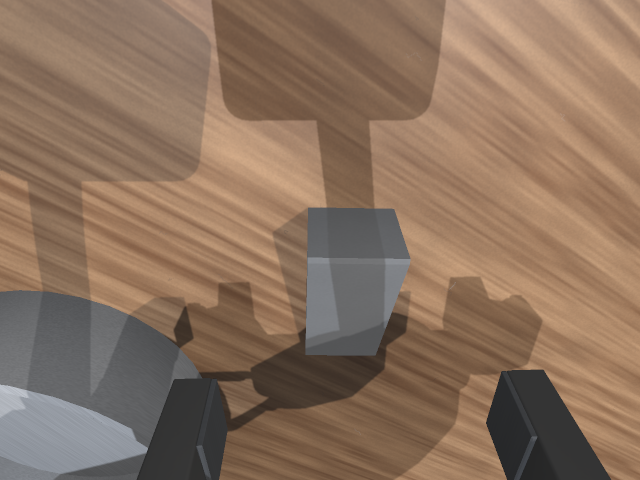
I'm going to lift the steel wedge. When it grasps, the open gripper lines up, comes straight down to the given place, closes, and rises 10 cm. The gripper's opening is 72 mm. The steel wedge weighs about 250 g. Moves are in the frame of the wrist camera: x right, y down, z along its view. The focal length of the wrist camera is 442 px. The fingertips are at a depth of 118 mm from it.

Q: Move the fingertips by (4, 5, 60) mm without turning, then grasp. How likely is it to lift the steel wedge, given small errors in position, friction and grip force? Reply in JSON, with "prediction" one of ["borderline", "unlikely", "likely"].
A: {"prediction": "borderline"}

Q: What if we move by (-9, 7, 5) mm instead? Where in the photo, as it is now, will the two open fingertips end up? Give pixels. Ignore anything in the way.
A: (193, 423) and (451, 417)

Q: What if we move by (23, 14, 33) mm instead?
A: (313, 410) and (523, 404)

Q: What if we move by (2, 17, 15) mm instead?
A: (240, 443) and (480, 437)
